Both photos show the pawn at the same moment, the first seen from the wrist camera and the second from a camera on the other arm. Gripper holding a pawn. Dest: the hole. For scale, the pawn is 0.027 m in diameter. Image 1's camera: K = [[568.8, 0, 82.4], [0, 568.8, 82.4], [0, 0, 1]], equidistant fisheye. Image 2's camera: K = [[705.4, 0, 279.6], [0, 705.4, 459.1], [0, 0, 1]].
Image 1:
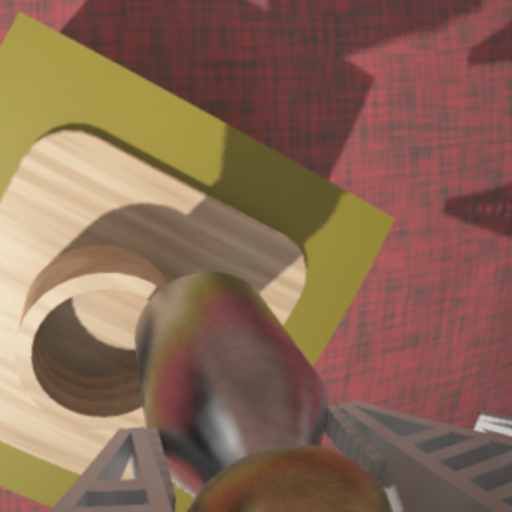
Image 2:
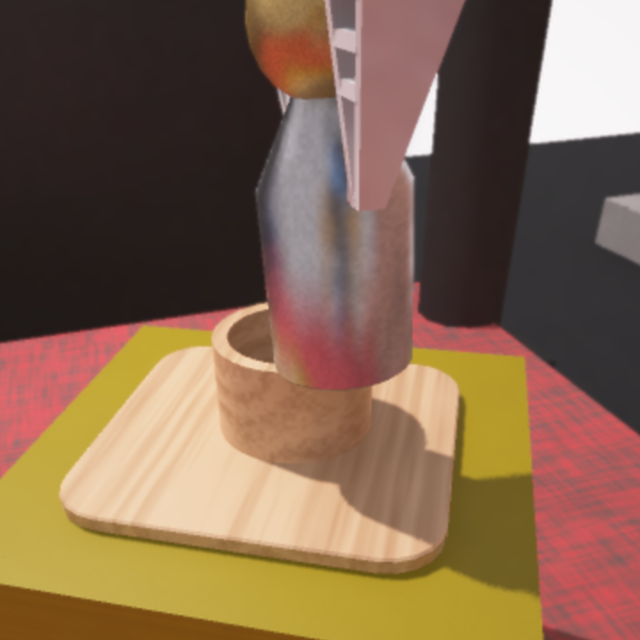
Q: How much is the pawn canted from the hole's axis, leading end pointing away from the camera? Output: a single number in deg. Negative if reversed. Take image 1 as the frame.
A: -2.2

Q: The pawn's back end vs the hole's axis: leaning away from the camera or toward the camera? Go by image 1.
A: Away

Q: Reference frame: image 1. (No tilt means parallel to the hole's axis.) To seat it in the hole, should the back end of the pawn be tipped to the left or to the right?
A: right

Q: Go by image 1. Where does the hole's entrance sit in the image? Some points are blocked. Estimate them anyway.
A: (104, 356)

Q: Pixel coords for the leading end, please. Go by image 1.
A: (203, 334)

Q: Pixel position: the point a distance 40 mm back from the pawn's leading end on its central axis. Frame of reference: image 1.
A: (251, 457)

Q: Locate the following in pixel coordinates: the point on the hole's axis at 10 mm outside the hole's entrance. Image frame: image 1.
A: (108, 379)

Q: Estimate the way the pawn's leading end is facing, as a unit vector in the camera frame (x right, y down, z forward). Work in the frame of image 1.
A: [0.03, -0.02, 1.00]

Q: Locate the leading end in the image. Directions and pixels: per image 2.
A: (342, 358)

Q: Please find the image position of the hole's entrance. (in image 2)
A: (293, 333)

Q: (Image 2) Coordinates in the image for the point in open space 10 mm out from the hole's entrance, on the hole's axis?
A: (292, 289)

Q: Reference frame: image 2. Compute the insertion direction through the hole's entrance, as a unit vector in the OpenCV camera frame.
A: [0.03, 0.81, 0.58]

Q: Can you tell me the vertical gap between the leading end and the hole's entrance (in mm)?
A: 2 mm

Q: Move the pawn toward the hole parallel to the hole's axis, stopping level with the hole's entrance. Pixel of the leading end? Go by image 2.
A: (342, 369)

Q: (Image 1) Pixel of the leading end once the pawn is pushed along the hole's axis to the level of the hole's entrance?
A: (200, 329)

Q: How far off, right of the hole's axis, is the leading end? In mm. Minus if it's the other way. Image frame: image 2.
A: +10

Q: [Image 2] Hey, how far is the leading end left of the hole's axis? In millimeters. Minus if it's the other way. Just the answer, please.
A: -10
